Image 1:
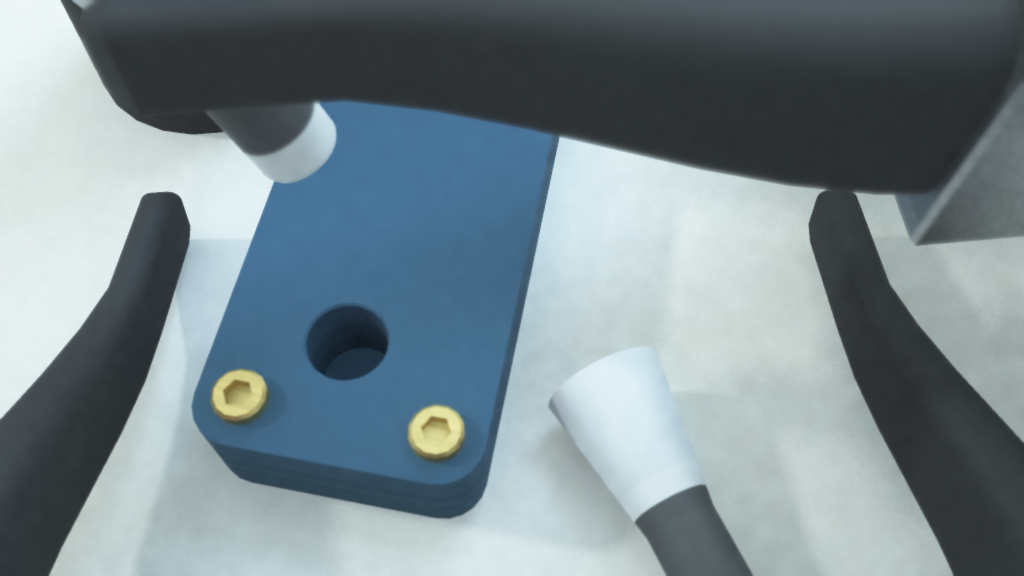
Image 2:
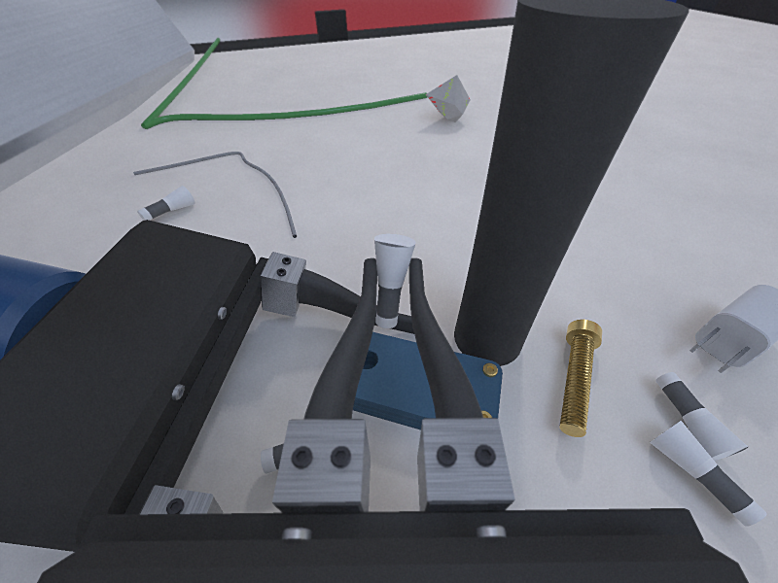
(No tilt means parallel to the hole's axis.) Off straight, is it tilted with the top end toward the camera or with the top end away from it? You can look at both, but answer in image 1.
Top away

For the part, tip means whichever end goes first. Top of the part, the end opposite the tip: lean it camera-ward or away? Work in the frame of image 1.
Camera-ward

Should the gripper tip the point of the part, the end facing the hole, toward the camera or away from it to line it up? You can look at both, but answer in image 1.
Away from it

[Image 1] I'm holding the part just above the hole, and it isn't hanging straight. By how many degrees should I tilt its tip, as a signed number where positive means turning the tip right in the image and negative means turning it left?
-19°

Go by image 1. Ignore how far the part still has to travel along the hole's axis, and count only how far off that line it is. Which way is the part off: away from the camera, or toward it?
away

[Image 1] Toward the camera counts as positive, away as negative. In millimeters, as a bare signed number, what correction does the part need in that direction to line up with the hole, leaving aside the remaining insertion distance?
8.8
